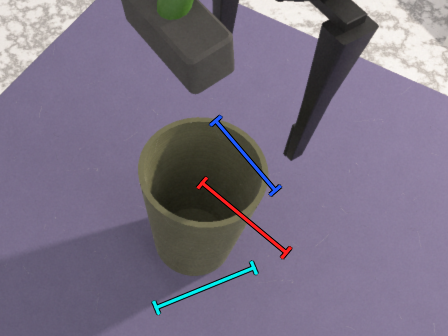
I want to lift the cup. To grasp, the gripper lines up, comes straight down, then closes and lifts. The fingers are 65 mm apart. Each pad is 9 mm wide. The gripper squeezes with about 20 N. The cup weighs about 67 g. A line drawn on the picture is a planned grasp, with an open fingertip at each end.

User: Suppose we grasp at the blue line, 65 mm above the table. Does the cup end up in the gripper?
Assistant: No.
